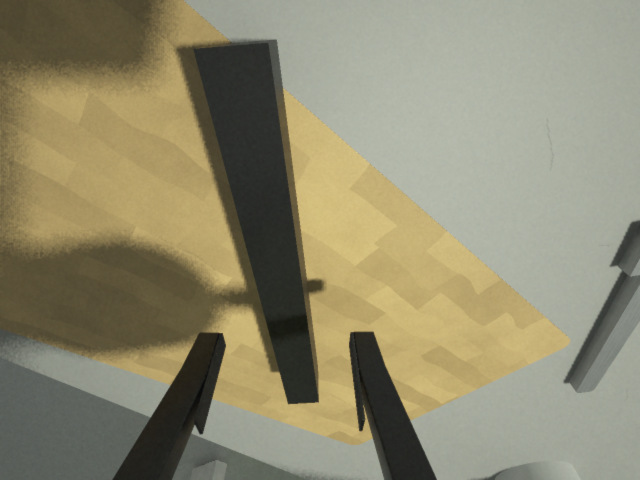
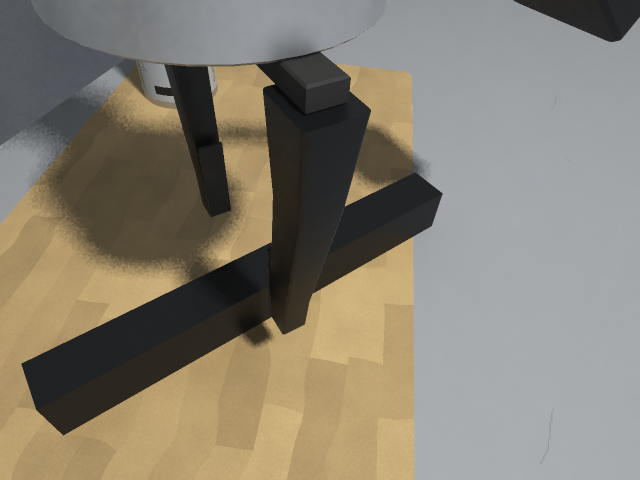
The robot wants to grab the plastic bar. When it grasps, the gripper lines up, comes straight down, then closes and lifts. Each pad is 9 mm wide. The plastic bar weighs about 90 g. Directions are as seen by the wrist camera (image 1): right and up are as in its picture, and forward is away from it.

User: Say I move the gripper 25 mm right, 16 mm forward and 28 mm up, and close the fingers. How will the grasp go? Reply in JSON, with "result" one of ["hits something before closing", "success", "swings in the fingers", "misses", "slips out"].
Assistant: {"result": "hits something before closing"}
